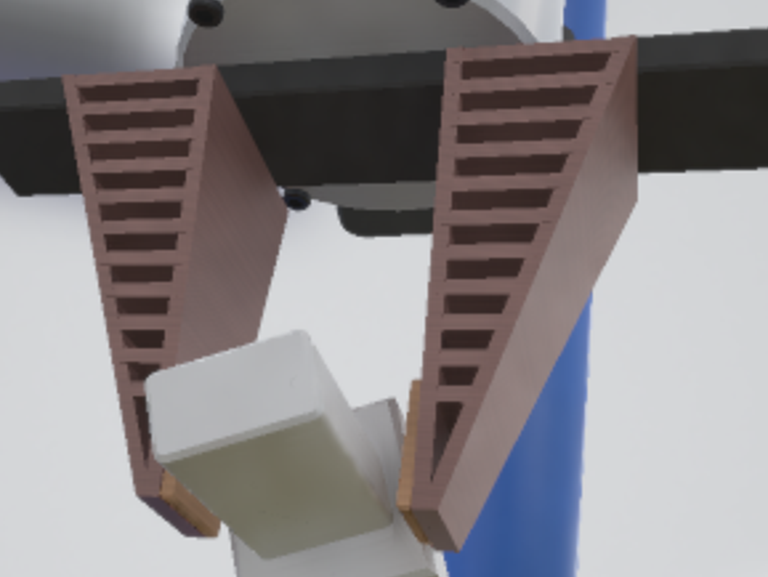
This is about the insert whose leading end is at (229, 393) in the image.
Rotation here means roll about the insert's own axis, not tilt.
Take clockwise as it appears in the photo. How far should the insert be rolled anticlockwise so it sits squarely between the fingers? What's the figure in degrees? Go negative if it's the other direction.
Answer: -19.0
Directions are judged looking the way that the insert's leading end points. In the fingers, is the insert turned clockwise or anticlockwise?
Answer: clockwise
